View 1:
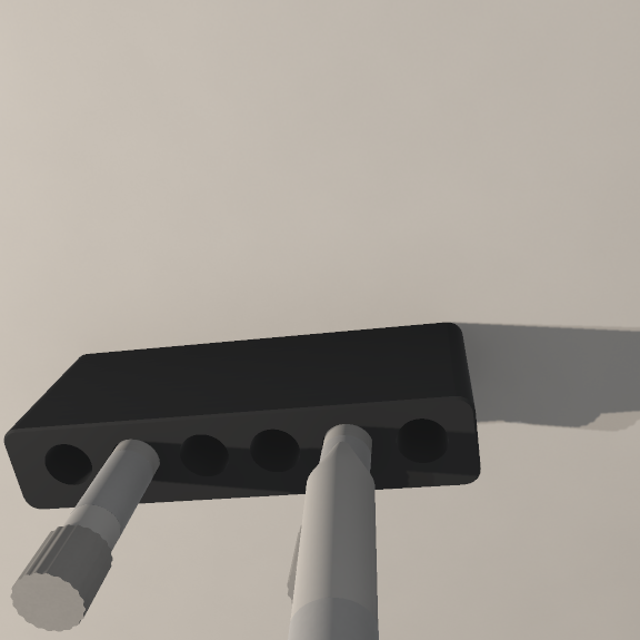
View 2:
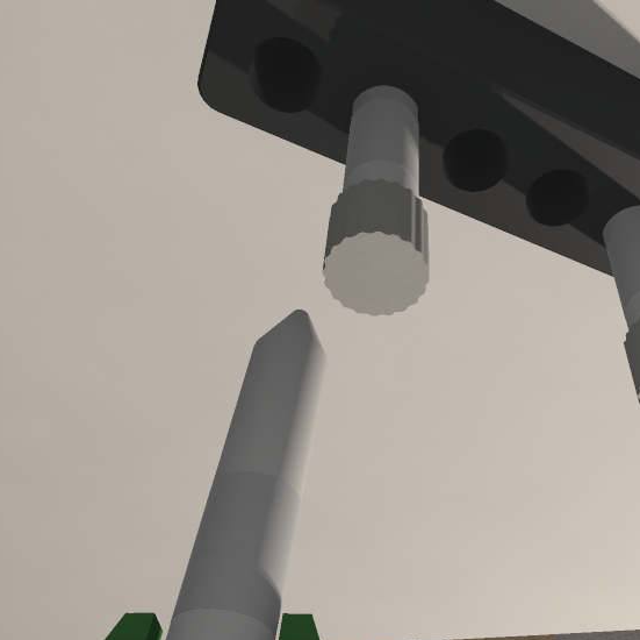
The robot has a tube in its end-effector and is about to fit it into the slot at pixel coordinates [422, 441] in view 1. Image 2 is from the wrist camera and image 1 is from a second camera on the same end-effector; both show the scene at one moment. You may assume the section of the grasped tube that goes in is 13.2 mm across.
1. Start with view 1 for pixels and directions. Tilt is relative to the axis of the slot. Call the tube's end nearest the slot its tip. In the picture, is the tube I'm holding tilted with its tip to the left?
Yes
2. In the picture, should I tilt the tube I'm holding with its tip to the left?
No
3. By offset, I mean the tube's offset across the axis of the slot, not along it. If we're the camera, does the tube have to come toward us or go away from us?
away from us
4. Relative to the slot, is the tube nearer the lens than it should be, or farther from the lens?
Nearer
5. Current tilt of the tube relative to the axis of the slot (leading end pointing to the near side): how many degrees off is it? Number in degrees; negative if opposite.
1
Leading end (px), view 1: (342, 448)
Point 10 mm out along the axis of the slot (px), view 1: (423, 465)
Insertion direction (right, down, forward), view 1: [0.08, -0.32, 0.94]
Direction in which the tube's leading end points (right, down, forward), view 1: [0.01, -0.34, 0.94]
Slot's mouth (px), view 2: (285, 76)
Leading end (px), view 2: (300, 316)
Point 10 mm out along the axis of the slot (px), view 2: (278, 102)
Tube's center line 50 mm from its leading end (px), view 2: (244, 544)
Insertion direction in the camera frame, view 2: [0.00, -0.77, 0.64]
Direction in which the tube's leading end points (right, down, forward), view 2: [0.04, -0.74, 0.68]
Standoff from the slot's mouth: 34.5 mm
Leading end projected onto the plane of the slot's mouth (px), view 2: (317, 208)
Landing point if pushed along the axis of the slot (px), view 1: (355, 364)
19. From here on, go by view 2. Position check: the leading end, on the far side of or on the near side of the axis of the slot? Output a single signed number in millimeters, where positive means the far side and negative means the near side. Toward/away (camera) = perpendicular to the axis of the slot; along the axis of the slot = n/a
26.5
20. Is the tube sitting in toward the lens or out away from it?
out
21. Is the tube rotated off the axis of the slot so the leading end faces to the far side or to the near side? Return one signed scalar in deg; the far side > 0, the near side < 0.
2
